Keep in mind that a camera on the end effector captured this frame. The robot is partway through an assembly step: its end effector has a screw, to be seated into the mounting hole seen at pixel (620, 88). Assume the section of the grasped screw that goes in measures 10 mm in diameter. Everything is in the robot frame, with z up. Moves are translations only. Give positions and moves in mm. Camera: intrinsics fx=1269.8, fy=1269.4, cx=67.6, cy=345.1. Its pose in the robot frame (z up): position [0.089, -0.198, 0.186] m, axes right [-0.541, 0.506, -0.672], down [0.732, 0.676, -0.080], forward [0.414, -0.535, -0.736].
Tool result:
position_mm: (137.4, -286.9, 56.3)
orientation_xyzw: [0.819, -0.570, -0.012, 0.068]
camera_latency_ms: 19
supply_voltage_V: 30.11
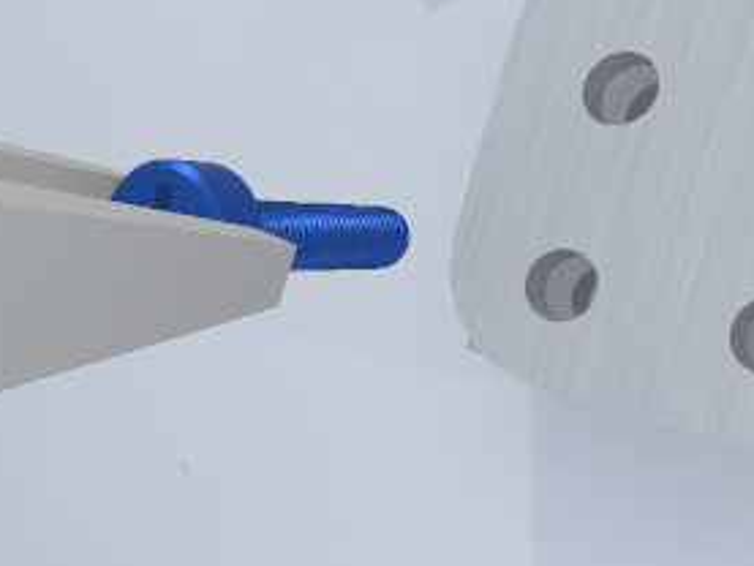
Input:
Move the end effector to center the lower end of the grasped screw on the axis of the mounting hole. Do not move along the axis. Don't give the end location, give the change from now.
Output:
(-37.9, 9.9, 0.0)
